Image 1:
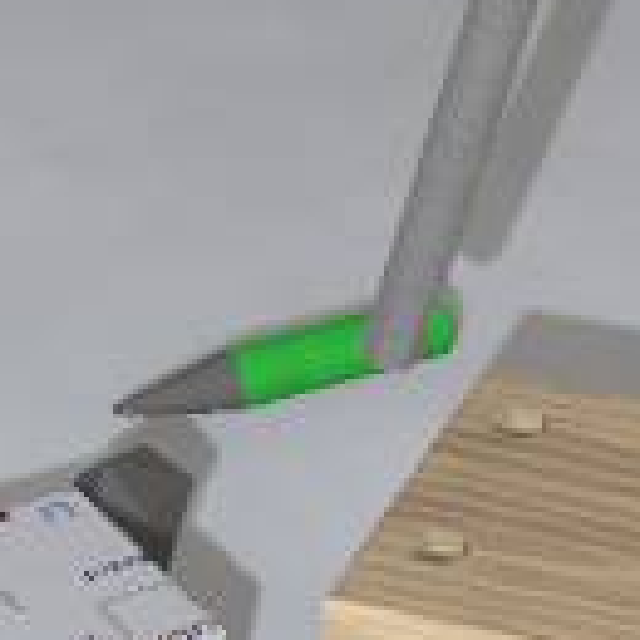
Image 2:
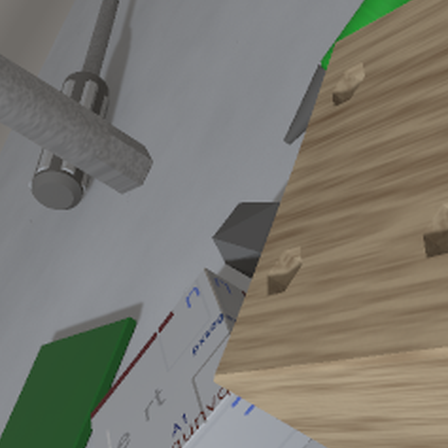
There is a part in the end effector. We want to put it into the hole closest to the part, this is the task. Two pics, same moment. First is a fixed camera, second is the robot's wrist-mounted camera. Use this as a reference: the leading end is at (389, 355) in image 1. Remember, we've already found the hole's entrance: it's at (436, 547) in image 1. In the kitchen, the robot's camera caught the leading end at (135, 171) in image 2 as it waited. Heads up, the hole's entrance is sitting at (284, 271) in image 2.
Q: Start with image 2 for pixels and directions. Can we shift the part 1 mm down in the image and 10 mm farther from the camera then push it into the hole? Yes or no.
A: No. That move goes the wrong way. Swing the part's tail end 18 deg farther from the camera, pivoting on its leading end. Twist it 15 deg clockwise, as seen from its tail end. Shift the part 1 mm down in the image and 10 mm closer to the camera. Then push it straight in.
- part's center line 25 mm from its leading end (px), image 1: (434, 215)
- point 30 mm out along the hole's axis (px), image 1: (440, 353)
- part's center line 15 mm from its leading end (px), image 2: (63, 127)
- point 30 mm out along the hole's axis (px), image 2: (123, 170)
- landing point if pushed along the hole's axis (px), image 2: (263, 251)
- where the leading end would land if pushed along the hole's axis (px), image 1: (387, 516)
